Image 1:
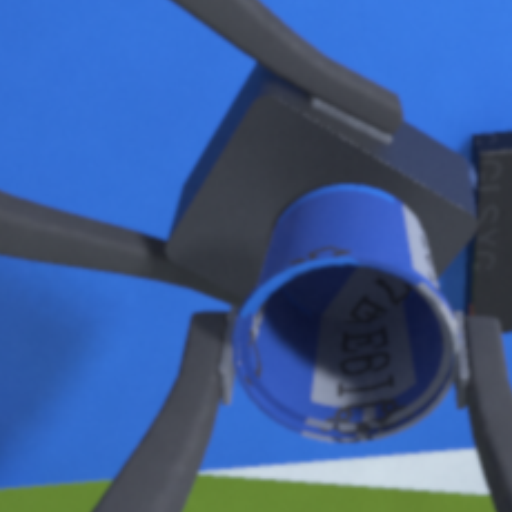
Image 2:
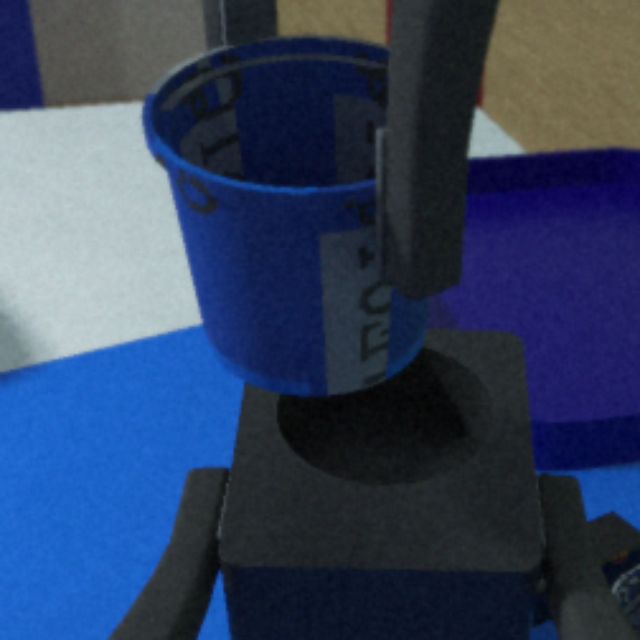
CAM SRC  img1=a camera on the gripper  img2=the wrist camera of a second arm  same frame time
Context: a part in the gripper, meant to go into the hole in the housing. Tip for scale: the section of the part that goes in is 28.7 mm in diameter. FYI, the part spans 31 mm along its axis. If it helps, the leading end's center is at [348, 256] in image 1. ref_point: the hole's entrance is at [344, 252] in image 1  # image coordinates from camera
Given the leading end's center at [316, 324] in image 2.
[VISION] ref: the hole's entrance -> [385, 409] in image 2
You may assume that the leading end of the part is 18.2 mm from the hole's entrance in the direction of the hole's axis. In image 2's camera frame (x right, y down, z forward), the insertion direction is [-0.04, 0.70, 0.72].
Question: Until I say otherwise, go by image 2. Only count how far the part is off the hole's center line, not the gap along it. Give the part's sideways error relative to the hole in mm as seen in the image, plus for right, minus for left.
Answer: -9.3 mm
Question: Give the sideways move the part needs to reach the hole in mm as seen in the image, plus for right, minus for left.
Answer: +9.3 mm
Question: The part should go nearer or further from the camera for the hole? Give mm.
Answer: Further, 4.0 mm.
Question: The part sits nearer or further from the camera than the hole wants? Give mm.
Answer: Nearer, 4.0 mm.
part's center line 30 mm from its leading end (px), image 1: [346, 353]
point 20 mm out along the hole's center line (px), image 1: [343, 308]
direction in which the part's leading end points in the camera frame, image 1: [-0.01, -0.62, 0.79]
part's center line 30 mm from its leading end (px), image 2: [305, 111]
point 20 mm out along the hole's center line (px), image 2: [387, 294]
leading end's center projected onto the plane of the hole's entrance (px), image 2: [320, 428]
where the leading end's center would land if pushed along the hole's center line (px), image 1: [350, 207]
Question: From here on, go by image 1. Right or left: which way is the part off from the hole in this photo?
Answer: It's off to the right.
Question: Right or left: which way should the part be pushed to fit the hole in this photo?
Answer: It should be pushed to the left.
